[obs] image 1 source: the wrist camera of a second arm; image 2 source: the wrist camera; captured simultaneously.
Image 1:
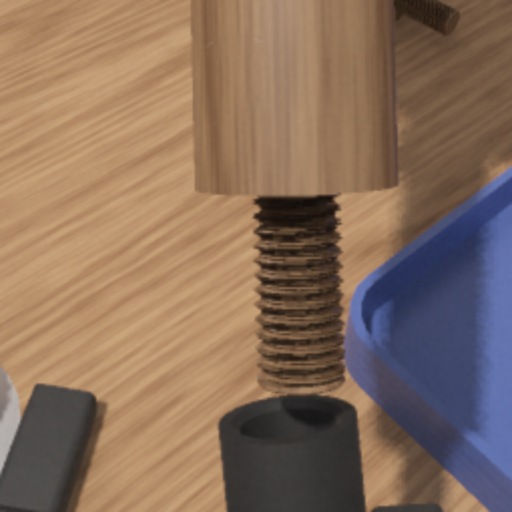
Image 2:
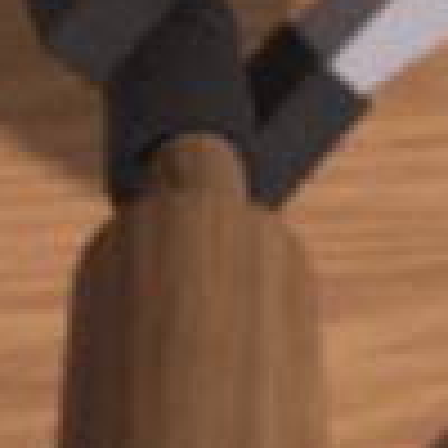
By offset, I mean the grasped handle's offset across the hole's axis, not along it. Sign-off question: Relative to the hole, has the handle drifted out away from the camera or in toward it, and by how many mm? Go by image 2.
In toward the camera, 3.8 mm
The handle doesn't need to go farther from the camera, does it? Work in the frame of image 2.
Yes, it does.
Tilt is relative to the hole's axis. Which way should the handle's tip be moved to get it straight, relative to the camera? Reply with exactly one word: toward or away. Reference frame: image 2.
toward
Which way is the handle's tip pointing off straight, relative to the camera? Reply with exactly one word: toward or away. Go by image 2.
away
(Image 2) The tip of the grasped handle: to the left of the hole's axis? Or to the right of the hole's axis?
Right
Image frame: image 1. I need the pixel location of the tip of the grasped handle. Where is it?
(301, 382)
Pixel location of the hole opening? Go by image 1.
(287, 417)
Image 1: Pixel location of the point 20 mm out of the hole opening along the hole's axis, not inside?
(270, 243)
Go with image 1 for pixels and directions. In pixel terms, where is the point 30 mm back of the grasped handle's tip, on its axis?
(294, 107)
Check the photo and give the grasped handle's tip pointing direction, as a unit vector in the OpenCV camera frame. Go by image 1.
[0.03, 1.00, 0.04]
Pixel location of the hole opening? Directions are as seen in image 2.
(183, 182)
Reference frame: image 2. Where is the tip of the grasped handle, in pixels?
(195, 175)
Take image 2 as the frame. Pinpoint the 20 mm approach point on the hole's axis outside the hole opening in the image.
(193, 298)
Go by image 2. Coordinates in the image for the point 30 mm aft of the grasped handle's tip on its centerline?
(193, 352)
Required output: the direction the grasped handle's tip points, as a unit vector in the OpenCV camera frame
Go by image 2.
[0.04, -0.51, 0.86]
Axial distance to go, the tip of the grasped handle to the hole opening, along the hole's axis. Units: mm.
5.0 mm
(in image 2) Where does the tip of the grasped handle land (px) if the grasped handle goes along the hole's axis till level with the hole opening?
(193, 149)
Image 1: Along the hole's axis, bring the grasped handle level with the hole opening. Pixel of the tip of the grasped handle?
(305, 427)
